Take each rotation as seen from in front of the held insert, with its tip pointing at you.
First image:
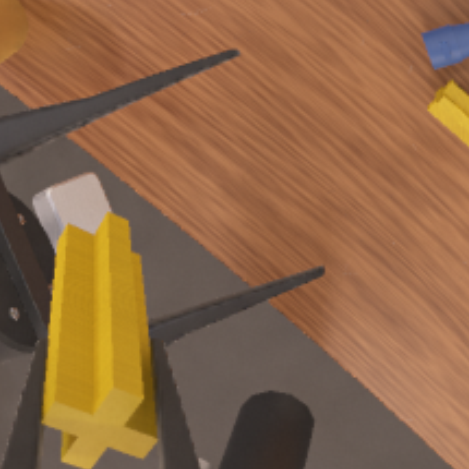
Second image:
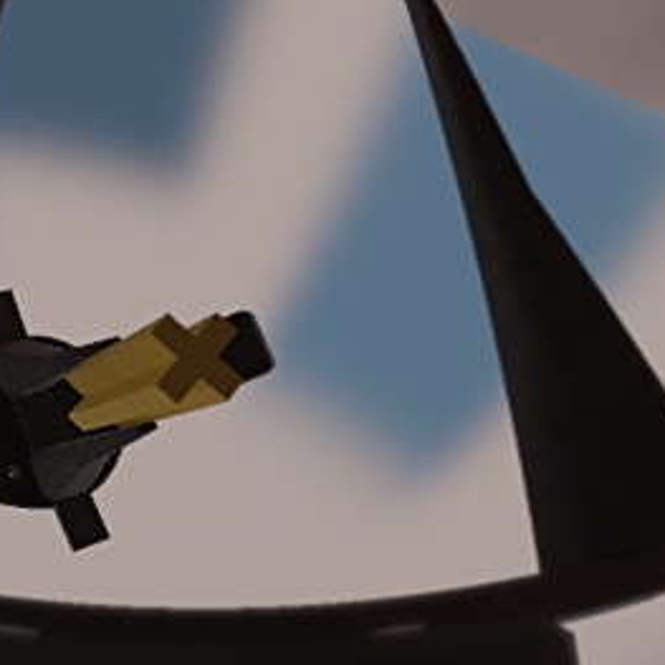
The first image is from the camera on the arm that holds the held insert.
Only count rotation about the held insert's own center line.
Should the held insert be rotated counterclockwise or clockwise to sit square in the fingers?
Clockwise
